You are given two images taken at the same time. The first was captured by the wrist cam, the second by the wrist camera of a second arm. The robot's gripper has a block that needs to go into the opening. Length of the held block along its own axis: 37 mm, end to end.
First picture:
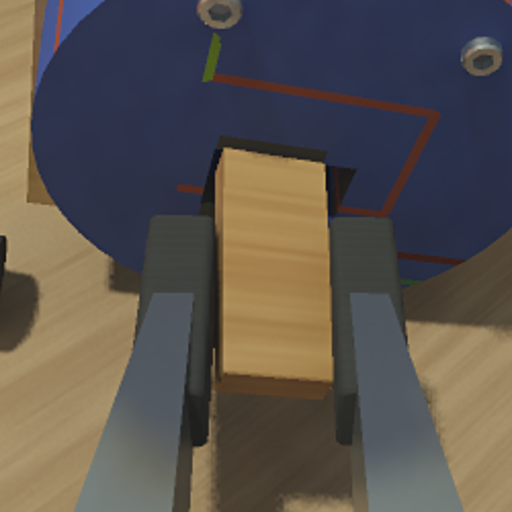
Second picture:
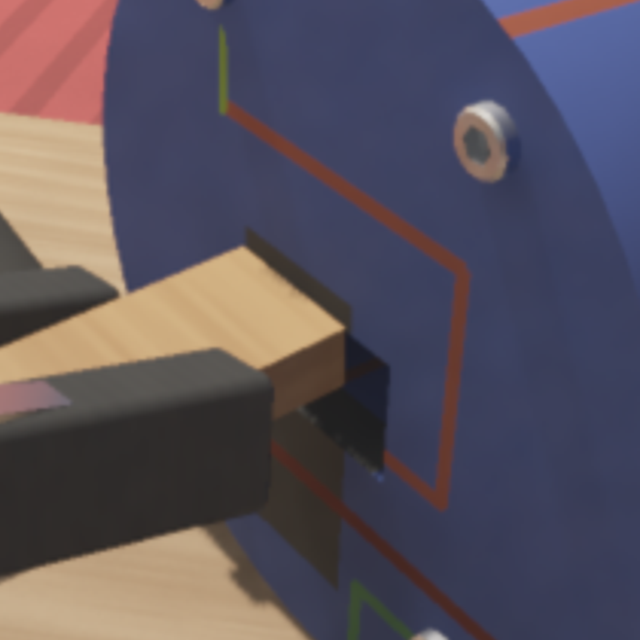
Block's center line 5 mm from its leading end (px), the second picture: (249, 333)
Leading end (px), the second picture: (294, 313)
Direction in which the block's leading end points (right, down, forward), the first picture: [-0.06, -0.88, 0.46]
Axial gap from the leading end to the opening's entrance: 0.0003 m
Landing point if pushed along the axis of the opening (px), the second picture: (297, 311)
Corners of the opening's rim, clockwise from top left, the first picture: (214, 148), (356, 169), (333, 220), (200, 203)
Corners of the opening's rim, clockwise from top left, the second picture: (243, 250), (390, 366), (382, 483), (242, 362)

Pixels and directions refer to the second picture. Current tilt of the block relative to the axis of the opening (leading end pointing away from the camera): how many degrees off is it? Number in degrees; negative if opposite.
-2

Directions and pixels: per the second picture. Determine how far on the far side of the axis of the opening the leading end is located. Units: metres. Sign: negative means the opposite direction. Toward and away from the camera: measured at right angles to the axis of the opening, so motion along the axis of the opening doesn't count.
-0.0014
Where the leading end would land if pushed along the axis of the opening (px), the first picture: (269, 165)
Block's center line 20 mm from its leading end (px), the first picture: (272, 279)

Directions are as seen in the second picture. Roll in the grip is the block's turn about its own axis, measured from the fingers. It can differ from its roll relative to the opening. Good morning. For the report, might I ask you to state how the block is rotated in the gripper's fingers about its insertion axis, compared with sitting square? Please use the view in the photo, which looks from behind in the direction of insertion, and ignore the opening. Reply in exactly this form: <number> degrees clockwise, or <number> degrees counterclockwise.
14 degrees clockwise

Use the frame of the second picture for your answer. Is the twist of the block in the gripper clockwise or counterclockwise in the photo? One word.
clockwise
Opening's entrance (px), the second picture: (311, 364)
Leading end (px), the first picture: (269, 167)
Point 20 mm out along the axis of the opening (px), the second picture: (120, 445)
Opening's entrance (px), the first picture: (277, 186)

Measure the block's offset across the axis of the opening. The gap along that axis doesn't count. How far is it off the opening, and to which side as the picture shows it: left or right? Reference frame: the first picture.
1.0 mm to the left
